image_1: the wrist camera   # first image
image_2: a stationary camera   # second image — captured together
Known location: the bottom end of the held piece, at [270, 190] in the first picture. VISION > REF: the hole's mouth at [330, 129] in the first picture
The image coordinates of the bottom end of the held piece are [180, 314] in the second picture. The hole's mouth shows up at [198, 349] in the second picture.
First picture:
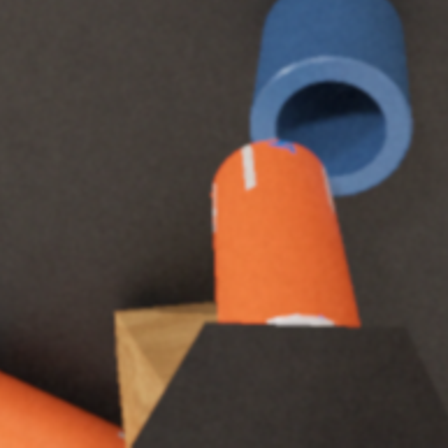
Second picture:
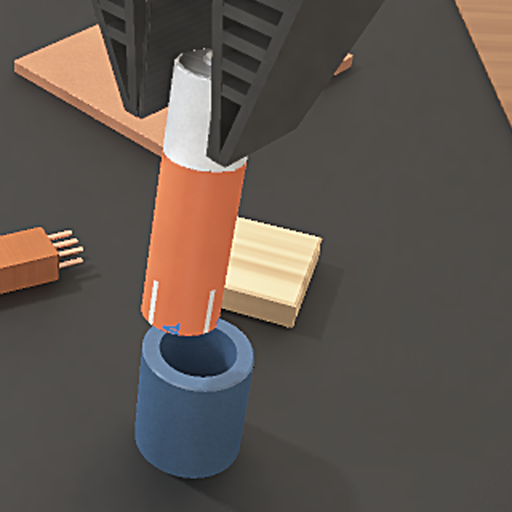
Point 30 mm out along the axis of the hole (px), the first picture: [327, 277]
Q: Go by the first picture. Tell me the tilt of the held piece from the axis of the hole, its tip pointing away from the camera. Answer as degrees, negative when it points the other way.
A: 3.8
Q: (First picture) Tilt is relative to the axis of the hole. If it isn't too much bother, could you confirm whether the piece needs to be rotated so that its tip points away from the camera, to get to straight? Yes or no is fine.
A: No
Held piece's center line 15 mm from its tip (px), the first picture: [280, 263]
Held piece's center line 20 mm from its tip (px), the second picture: [194, 221]
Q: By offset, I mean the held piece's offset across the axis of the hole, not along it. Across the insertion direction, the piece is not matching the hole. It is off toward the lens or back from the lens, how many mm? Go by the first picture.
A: Back from the lens, 0.6 mm.
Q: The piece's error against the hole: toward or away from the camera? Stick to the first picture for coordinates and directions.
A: Away
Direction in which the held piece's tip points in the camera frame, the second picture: [-0.05, 0.88, 0.48]
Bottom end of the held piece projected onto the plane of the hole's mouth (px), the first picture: [277, 130]
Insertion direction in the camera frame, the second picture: [0.01, 0.81, 0.59]
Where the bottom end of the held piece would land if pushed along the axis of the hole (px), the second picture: [174, 367]
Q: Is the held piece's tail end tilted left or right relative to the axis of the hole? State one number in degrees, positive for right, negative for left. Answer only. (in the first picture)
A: 7.4
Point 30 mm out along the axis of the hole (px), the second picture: [213, 228]
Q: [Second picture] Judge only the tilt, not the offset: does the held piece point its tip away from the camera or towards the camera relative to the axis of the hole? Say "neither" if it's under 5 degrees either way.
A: Towards
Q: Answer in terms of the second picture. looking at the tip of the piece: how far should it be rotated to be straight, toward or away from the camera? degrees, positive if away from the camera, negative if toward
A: +8.1°
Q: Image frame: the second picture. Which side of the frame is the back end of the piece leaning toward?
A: Right
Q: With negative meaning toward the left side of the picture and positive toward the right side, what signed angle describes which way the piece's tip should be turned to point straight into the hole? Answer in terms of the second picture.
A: +1.9°
